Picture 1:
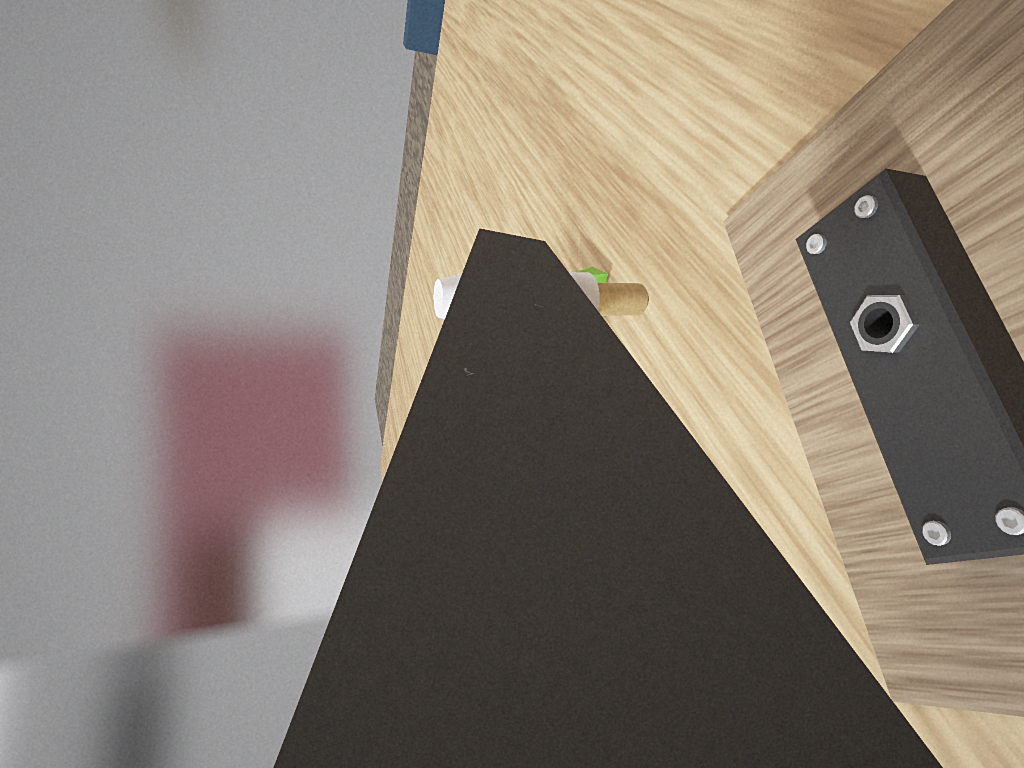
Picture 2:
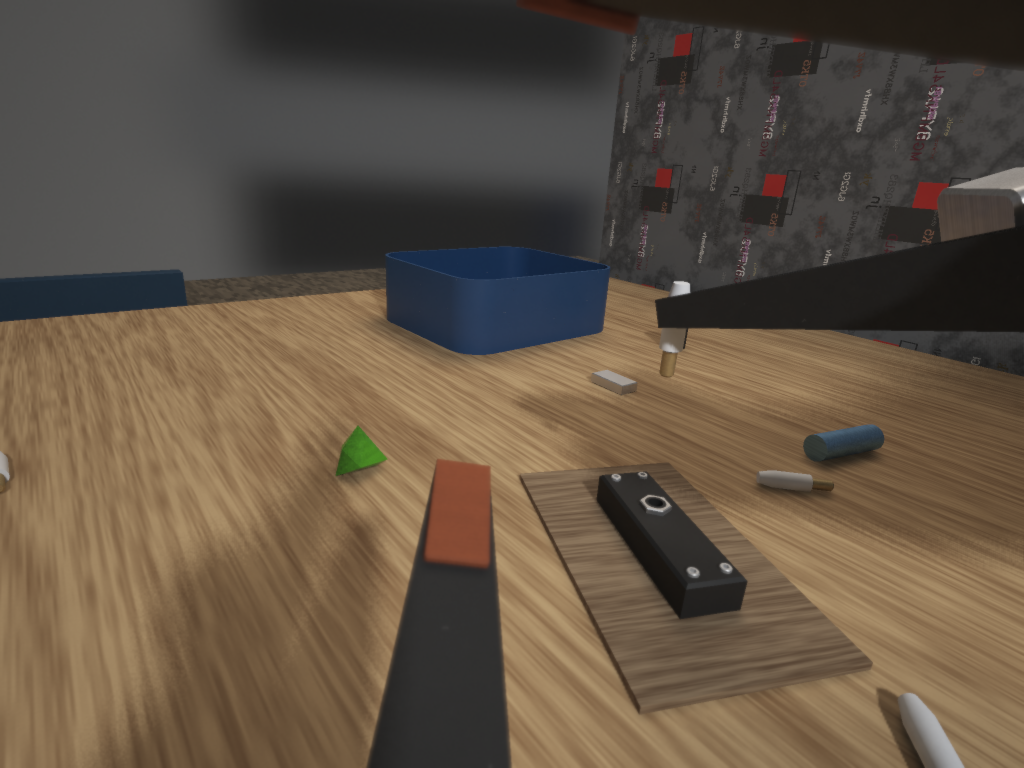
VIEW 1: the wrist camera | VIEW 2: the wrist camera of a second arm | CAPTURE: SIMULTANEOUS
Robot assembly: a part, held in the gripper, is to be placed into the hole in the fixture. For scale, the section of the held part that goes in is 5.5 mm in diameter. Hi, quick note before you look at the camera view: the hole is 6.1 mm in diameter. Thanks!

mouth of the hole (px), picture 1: (878, 323)
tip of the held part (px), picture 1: (642, 299)
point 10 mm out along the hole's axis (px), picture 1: (843, 322)
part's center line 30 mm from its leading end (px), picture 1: (476, 298)
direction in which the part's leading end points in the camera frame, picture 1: [0.93, -0.05, 0.37]
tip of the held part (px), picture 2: (666, 375)
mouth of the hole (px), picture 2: (655, 502)
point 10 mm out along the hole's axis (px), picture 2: (659, 481)
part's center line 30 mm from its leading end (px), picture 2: (679, 299)
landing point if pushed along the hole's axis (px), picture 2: (646, 497)
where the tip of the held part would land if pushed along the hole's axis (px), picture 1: (861, 309)
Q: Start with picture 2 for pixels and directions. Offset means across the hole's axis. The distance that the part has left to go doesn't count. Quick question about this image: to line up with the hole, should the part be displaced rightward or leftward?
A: It should be displaced rightward.
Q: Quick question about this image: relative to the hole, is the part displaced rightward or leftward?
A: It's displaced leftward.
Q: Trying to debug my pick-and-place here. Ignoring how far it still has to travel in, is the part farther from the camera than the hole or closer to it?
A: Farther
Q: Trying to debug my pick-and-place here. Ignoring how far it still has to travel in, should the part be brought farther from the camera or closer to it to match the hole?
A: Closer
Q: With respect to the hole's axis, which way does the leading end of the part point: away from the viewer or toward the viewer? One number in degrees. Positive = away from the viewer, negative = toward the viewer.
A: 1.9
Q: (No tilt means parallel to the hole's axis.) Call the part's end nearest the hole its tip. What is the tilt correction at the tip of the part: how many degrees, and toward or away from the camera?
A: 1.9° toward the camera
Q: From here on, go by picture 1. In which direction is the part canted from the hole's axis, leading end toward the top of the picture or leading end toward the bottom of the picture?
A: up
